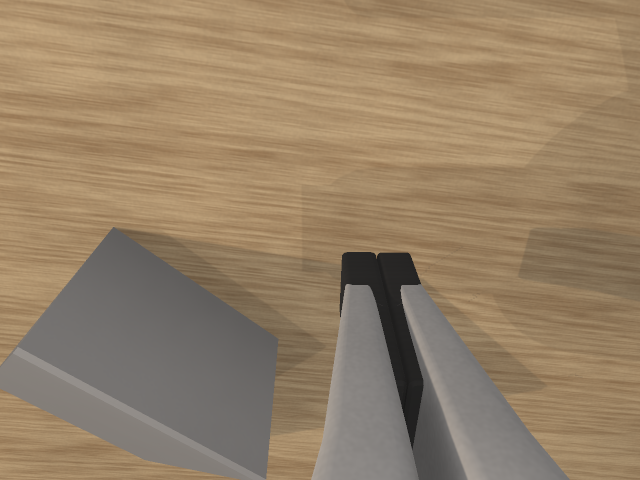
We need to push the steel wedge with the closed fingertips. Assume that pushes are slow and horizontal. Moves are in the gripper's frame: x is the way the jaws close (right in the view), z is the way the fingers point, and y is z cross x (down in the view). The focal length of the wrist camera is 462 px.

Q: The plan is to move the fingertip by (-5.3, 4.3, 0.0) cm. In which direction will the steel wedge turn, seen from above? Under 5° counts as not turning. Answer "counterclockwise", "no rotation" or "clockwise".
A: clockwise

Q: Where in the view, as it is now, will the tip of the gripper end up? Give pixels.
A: (153, 424)

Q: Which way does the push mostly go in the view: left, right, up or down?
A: left

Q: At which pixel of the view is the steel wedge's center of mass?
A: (135, 376)
